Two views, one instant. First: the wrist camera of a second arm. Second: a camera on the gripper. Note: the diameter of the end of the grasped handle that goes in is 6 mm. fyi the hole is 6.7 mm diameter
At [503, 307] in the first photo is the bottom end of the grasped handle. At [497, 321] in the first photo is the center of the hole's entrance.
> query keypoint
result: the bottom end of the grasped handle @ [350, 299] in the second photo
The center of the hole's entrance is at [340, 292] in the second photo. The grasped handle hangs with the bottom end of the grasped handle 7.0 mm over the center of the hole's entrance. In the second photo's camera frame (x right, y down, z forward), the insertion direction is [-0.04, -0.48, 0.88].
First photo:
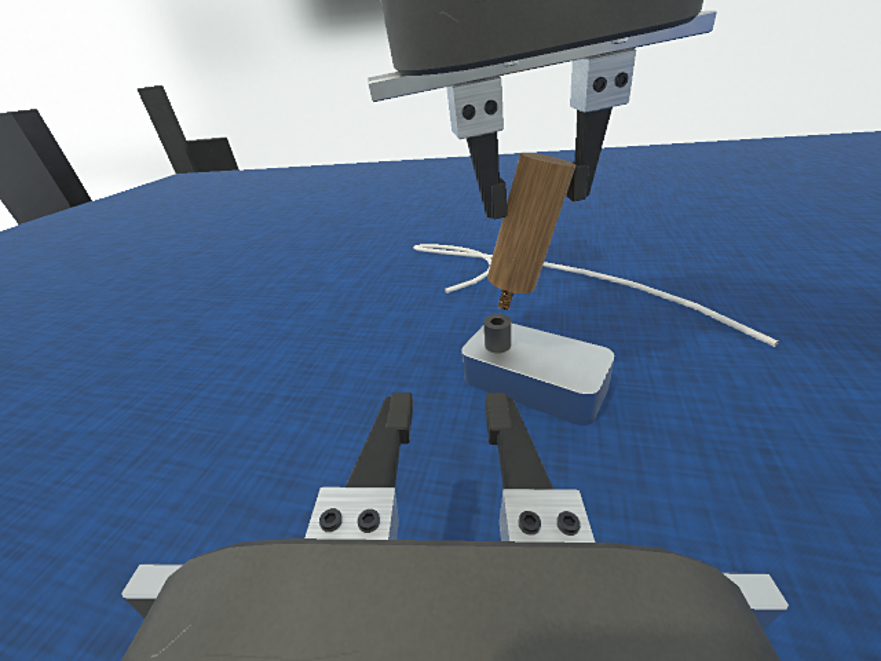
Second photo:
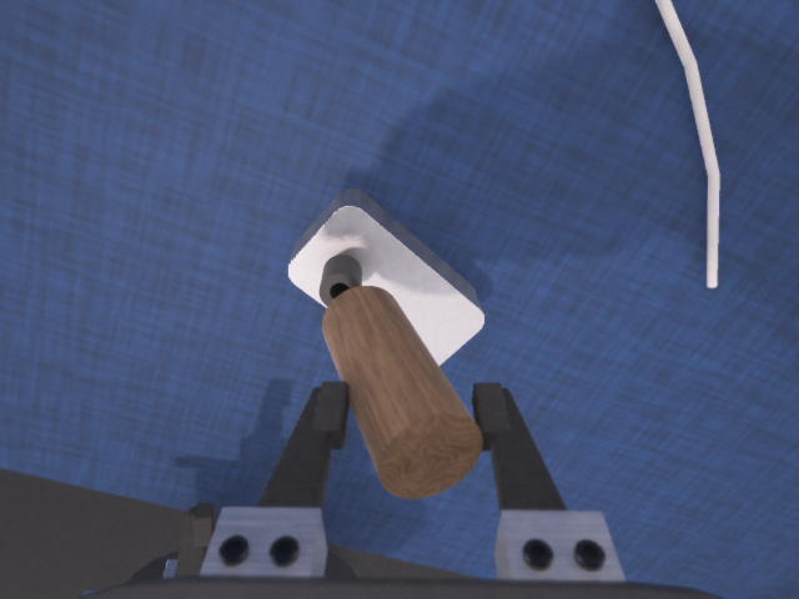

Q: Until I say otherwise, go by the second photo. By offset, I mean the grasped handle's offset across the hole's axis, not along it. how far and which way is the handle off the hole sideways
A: 3.4 mm right
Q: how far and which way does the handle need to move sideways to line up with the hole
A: 3.4 mm left
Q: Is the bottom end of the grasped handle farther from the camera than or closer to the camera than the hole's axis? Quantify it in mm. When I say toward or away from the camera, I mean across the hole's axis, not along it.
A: 1.7 mm closer
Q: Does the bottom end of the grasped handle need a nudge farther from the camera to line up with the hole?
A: yes
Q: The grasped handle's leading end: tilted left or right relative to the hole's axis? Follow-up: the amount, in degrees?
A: 16° left
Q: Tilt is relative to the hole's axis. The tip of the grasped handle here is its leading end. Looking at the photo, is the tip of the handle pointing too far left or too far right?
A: It's pointing too far left.
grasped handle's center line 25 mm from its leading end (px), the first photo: [517, 260]
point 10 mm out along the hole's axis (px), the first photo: [496, 304]
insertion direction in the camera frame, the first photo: [0.10, 0.82, 0.56]
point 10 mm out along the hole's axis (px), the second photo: [338, 307]
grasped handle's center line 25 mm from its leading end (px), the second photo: [372, 341]
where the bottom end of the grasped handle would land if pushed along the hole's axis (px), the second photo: [351, 289]
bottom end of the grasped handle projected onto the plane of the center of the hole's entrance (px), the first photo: [503, 318]
